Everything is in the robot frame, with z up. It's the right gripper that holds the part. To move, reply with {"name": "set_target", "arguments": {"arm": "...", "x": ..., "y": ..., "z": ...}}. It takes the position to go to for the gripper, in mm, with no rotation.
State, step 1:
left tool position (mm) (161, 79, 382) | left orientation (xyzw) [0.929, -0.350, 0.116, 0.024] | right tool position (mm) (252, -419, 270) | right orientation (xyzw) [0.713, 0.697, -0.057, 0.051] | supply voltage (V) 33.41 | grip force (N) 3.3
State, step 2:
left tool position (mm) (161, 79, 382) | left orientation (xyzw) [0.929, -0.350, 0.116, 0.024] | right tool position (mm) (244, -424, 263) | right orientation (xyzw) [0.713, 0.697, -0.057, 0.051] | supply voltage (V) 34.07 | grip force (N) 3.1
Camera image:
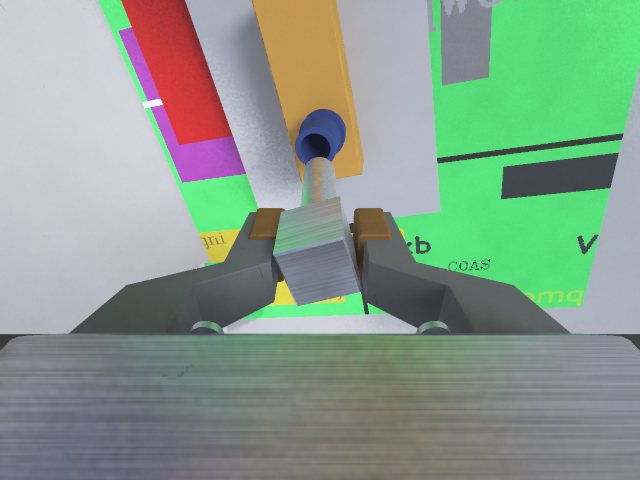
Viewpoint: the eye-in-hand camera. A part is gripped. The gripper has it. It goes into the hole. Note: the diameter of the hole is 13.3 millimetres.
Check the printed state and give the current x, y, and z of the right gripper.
(244, -424, 263)

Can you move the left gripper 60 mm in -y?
{"name": "set_target", "arguments": {"arm": "left", "x": 161, "y": 19, "z": 382}}
